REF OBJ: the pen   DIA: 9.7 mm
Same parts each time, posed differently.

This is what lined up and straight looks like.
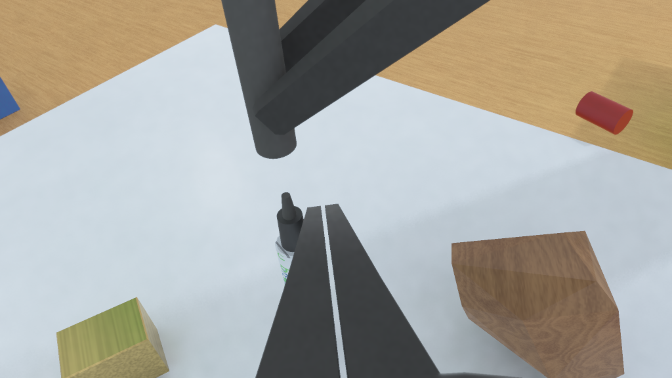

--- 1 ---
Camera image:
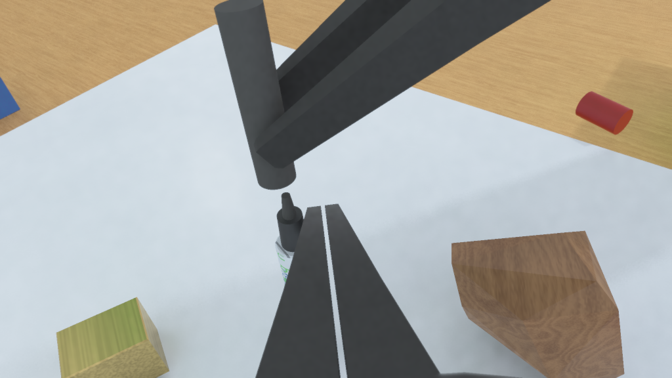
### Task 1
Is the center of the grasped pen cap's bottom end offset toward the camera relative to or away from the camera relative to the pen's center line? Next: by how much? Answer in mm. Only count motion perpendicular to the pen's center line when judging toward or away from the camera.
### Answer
toward, 0.1 mm
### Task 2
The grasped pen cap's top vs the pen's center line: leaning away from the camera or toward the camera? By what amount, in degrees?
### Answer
away, 7°
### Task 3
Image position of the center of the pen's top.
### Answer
(285, 195)

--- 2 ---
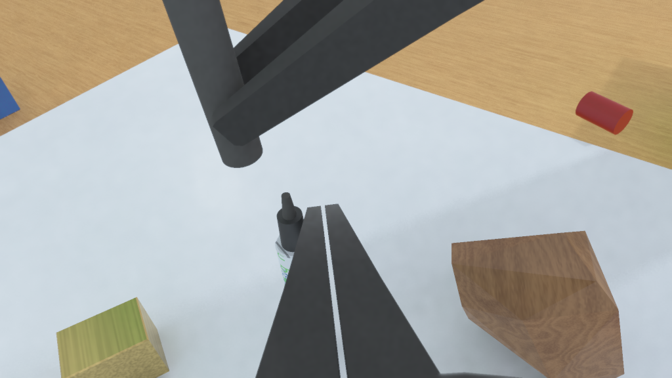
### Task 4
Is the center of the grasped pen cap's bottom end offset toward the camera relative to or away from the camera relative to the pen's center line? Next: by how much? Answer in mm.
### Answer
toward, 0.4 mm
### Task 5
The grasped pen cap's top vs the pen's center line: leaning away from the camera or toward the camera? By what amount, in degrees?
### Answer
away, 1°
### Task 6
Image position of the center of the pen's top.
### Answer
(285, 195)

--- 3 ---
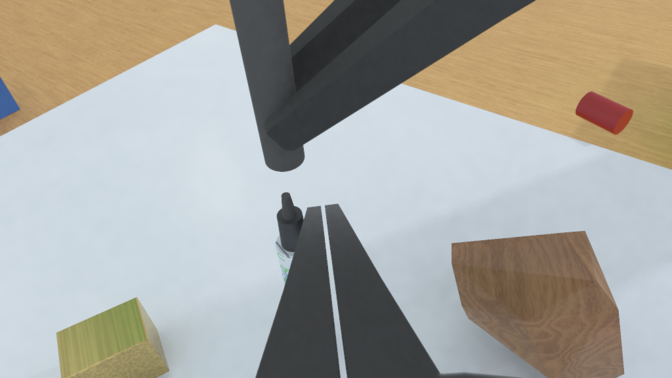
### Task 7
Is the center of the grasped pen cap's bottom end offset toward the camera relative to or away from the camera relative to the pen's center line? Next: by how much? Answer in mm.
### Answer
away, 0.2 mm
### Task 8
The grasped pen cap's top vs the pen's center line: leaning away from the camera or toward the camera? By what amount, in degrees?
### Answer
toward, 2°
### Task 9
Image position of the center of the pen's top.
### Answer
(285, 195)

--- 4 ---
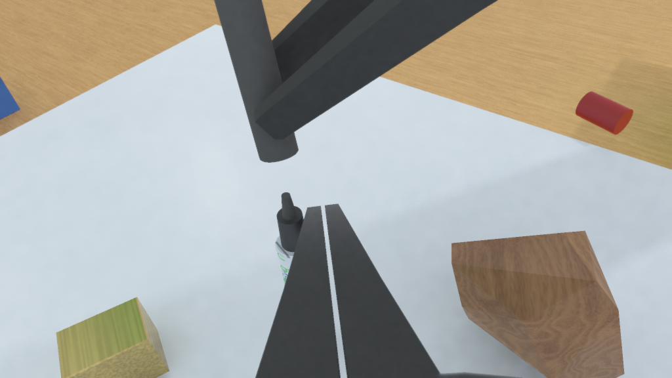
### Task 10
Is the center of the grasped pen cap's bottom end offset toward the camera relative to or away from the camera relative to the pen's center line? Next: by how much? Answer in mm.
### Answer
away, 1.8 mm
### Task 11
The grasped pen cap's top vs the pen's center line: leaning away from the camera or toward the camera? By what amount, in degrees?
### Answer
away, 19°
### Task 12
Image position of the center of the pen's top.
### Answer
(285, 195)

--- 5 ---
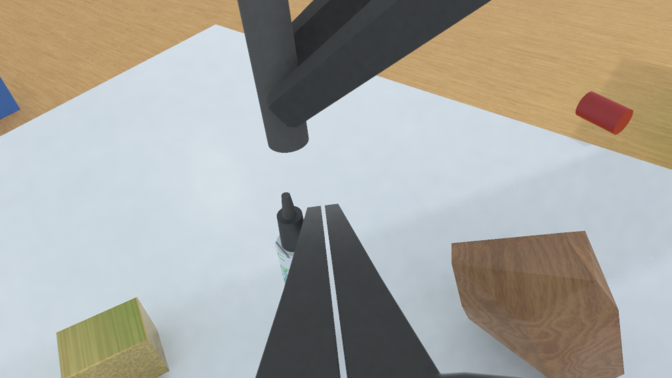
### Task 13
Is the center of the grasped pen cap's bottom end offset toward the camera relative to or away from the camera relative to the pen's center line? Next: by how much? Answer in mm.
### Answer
away, 0.4 mm
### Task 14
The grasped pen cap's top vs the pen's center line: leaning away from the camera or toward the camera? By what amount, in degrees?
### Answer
away, 6°
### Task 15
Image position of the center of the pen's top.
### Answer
(285, 195)

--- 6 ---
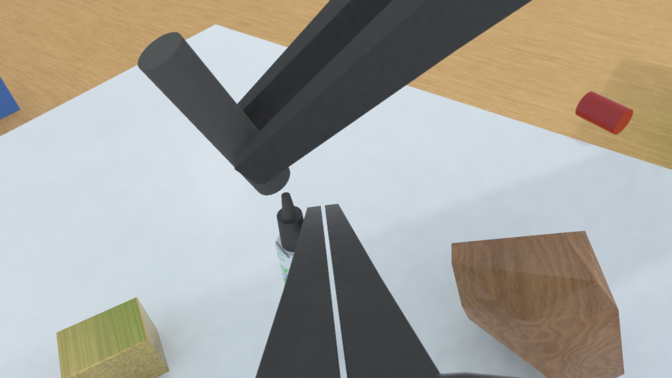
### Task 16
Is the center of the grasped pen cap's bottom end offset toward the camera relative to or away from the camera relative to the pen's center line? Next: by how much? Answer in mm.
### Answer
toward, 0.3 mm
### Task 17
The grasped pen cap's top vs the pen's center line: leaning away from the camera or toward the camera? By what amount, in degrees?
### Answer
toward, 6°
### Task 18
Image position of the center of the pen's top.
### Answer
(285, 195)

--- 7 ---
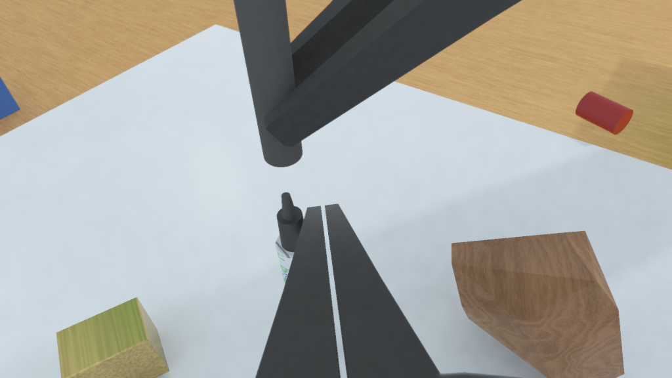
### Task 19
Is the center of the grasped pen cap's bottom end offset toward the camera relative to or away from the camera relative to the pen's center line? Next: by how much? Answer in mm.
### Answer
away, 4.0 mm
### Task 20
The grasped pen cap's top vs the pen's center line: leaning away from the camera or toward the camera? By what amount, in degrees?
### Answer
toward, 3°
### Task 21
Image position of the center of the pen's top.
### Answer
(285, 195)
